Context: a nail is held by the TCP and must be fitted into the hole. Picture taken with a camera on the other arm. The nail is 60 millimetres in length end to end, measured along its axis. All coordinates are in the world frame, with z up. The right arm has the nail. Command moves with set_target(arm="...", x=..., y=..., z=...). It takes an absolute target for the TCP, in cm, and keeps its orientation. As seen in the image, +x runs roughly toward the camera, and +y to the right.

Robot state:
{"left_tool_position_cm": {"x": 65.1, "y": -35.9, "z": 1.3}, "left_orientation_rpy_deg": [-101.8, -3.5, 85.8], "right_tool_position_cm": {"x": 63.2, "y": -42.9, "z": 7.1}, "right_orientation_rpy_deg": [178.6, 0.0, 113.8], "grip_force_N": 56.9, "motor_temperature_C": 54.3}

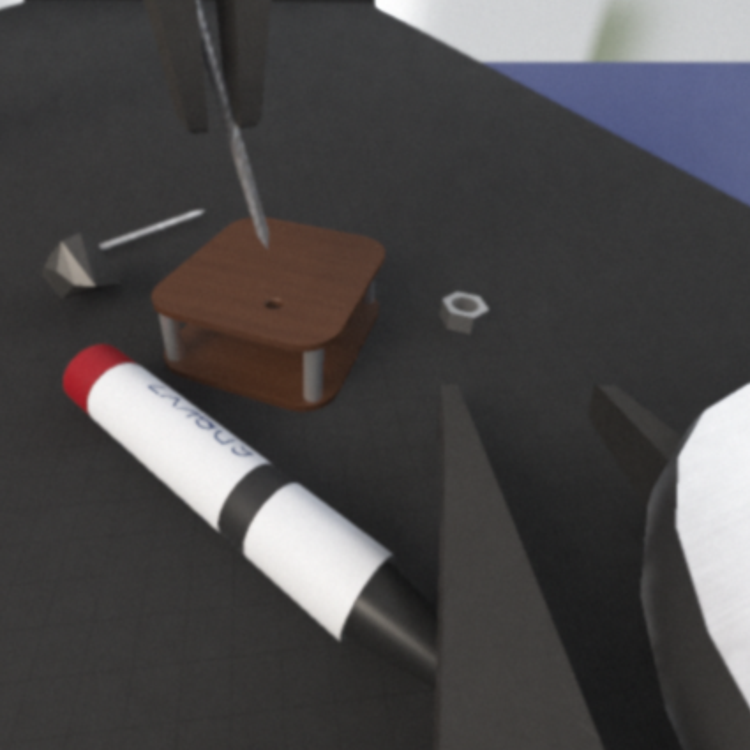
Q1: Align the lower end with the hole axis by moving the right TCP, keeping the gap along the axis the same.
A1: set_target(arm="right", x=62.9, y=-42.8, z=7.1)

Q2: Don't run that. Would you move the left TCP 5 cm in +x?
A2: set_target(arm="left", x=70.1, y=-35.9, z=1.3)

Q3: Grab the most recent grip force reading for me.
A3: 56.9 N
